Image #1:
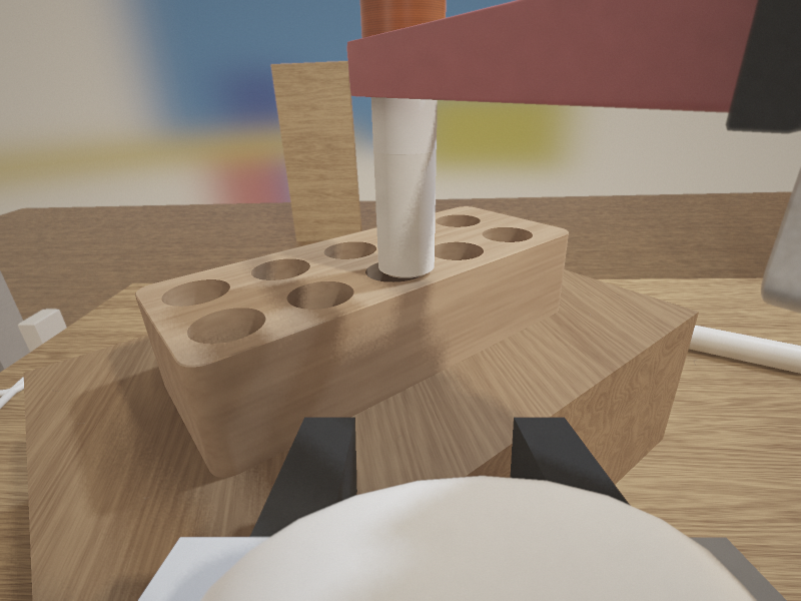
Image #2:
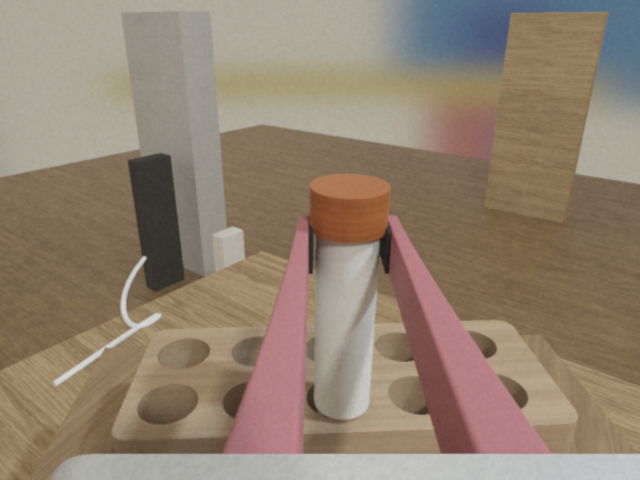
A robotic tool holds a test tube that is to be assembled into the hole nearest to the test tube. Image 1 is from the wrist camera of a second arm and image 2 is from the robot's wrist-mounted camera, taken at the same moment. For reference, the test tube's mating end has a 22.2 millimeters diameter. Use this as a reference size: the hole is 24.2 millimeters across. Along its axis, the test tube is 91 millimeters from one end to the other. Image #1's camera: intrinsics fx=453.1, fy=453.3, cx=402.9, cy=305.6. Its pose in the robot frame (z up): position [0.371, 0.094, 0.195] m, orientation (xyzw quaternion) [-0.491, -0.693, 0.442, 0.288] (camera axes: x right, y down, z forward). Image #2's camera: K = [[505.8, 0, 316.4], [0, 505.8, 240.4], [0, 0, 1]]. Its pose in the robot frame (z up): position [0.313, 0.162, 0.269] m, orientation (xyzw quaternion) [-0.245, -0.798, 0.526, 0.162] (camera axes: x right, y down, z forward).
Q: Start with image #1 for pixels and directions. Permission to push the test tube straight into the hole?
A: Not yet. Move the test tube 4.4 mm left and 2.5 mm away from the camera. Then slide it straight in.
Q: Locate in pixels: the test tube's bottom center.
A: [406, 268]
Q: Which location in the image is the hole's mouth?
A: [395, 270]
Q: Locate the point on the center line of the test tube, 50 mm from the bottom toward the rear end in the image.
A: [404, 135]
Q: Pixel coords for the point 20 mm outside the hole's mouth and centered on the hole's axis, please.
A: [393, 222]
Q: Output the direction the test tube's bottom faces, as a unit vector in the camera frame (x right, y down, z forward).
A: [0.01, 0.89, 0.45]
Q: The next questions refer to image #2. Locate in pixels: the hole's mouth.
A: [335, 397]
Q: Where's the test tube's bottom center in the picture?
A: [341, 401]
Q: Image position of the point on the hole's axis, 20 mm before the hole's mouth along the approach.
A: [336, 357]
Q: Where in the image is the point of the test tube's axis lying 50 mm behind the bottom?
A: [345, 294]
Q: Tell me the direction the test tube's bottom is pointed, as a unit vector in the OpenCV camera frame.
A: [-0.01, 0.91, 0.41]
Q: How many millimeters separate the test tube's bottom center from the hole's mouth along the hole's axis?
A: 1.7 mm
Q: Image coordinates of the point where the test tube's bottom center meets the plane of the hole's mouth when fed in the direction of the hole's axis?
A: [341, 404]
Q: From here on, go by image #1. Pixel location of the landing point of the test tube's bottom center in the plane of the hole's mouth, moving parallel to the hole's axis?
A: [406, 272]
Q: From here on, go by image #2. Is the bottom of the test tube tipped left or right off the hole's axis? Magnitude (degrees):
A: Left, 1 deg
